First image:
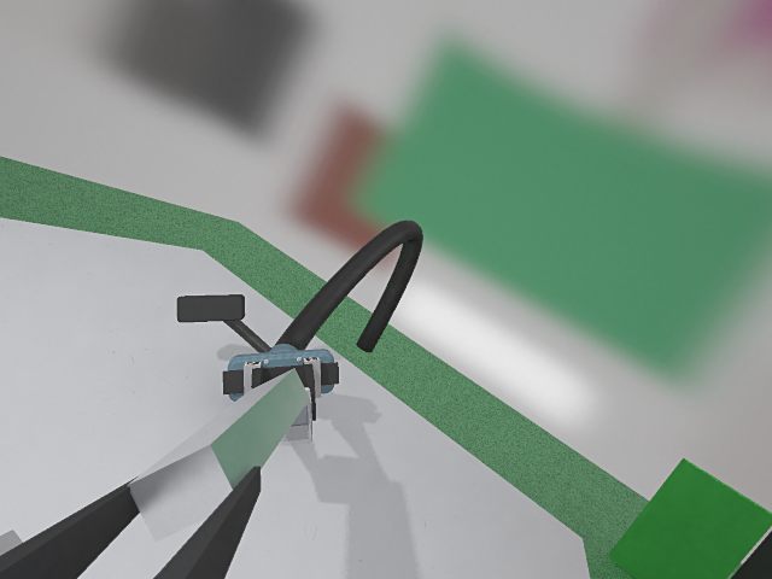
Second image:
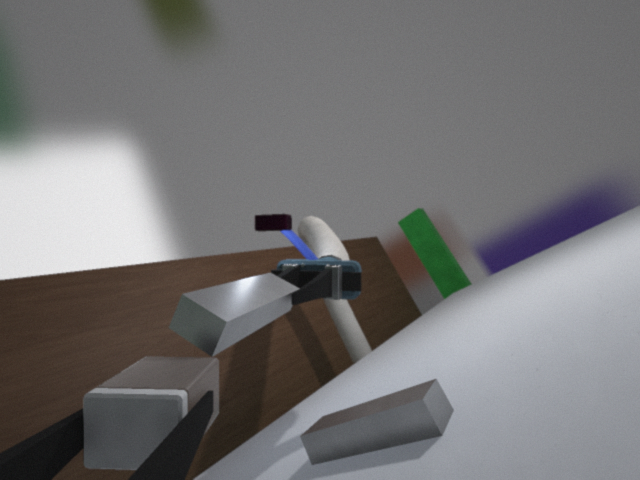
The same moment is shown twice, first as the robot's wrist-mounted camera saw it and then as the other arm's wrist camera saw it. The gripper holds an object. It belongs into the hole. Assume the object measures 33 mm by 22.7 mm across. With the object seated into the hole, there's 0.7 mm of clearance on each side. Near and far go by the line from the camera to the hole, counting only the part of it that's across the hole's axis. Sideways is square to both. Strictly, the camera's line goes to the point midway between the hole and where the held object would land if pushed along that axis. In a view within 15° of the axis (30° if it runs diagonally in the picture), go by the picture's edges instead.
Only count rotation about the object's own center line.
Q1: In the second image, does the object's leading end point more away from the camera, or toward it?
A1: Toward
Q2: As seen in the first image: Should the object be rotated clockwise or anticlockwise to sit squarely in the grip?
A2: Clockwise
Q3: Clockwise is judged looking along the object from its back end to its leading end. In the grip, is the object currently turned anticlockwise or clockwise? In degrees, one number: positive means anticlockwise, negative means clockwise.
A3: 25
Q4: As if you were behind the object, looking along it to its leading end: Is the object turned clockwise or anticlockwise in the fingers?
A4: Anticlockwise
